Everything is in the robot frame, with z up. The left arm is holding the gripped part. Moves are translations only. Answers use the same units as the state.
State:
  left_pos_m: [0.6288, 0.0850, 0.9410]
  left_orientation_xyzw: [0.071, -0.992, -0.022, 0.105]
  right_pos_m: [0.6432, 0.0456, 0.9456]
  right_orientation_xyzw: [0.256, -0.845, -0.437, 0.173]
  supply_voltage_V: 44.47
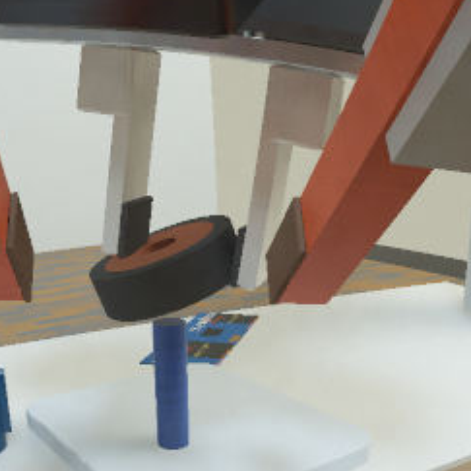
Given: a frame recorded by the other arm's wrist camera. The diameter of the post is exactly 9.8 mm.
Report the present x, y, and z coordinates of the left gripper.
[0.6288, 0.0850, 0.9410]
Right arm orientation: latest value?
[0.256, -0.845, -0.437, 0.173]
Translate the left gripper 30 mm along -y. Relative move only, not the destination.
[0.0000, -0.0300, 0.0000]
